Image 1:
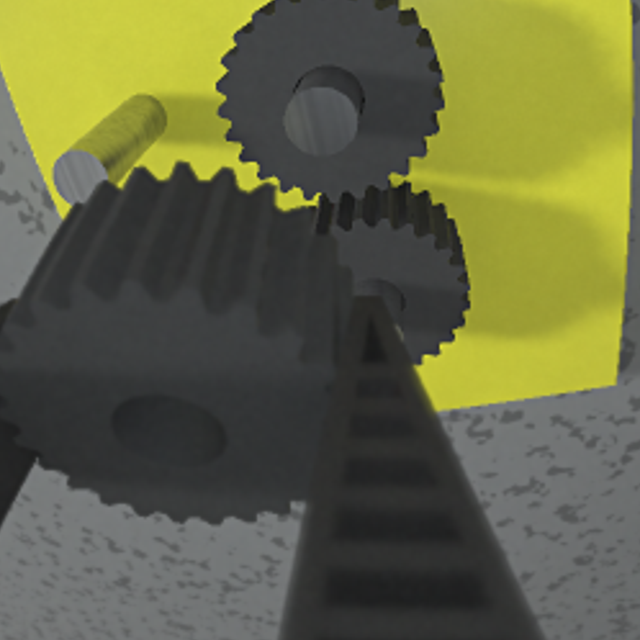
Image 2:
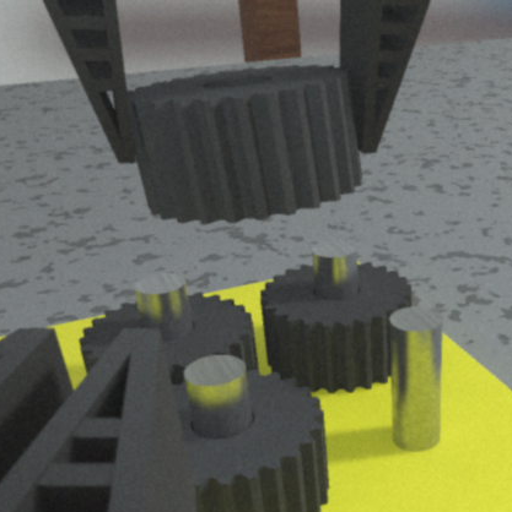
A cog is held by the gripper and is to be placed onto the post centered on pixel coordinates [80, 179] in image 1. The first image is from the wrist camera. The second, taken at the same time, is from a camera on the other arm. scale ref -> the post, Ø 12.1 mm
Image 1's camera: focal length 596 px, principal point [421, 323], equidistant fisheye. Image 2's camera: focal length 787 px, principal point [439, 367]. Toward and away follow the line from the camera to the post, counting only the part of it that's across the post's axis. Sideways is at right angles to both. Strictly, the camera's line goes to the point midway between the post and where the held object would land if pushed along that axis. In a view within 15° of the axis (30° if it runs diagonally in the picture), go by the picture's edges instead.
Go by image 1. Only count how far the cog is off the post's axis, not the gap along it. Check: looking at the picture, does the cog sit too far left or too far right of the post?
Too far right
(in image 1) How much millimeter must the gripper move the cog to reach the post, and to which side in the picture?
27 mm to the left
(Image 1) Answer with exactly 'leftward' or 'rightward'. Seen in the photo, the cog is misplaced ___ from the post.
rightward
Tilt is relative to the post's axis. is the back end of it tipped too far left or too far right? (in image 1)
right
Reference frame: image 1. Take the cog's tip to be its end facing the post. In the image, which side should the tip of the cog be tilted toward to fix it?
Right
